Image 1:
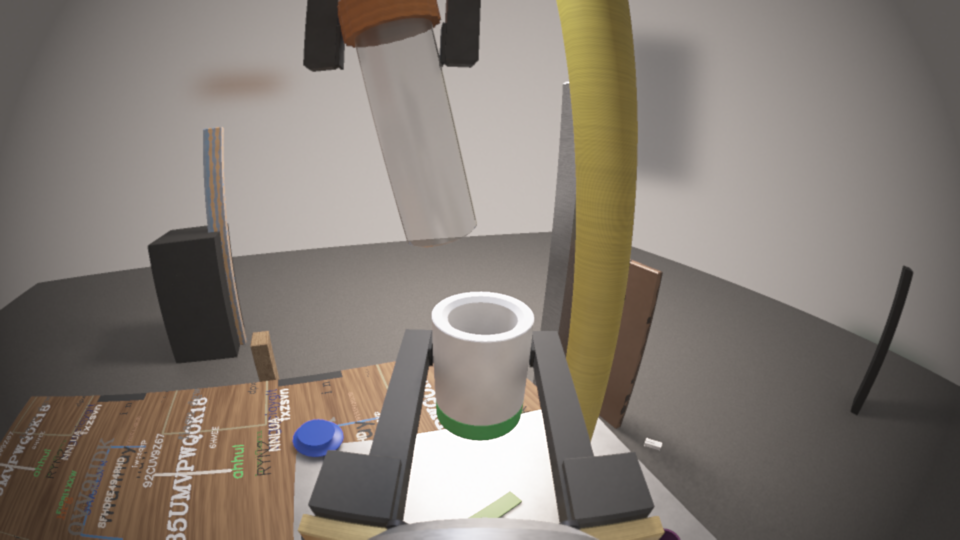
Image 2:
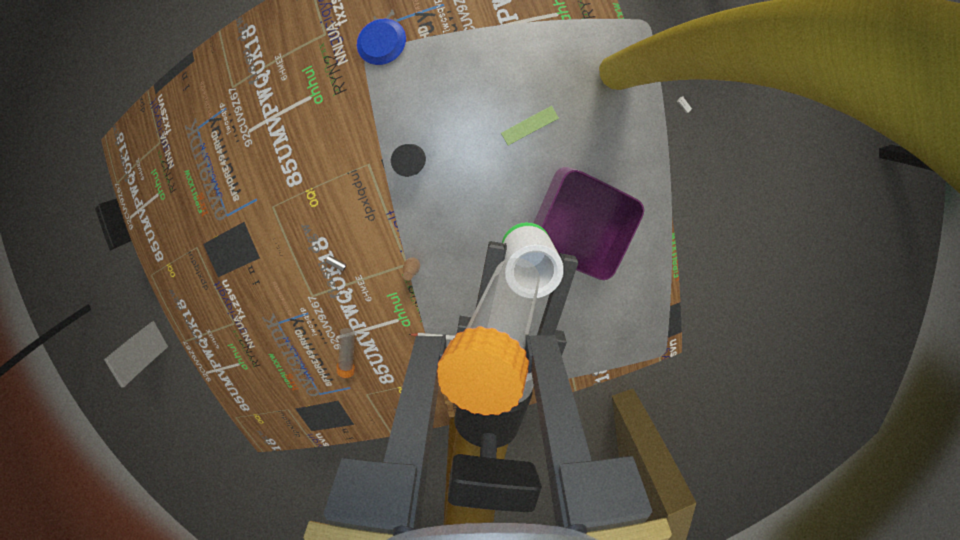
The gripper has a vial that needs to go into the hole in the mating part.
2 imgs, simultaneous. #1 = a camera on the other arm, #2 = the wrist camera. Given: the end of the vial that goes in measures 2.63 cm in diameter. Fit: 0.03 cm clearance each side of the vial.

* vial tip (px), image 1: (442, 233)
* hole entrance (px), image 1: (483, 313)
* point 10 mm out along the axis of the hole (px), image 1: (484, 289)
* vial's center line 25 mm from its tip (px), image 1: (425, 167)
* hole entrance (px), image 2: (534, 272)
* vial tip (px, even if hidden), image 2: (517, 278)
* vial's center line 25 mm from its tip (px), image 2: (509, 300)
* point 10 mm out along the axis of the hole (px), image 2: (536, 279)
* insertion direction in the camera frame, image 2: [0.00, -0.40, 0.91]
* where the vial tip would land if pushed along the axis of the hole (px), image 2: (513, 259)
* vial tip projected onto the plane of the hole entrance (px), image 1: (442, 304)

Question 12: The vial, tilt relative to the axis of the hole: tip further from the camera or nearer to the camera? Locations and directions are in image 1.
further

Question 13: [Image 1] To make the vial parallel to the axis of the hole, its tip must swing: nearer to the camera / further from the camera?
nearer

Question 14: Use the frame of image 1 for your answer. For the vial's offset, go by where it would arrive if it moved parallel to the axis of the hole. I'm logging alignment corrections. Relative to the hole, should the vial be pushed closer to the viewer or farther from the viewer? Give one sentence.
It should be pushed closer to the viewer.

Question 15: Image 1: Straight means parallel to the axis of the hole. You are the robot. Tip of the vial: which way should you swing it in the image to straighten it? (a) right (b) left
b

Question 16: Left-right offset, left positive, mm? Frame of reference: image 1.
15.5 mm

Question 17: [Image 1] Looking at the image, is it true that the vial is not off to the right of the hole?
Yes
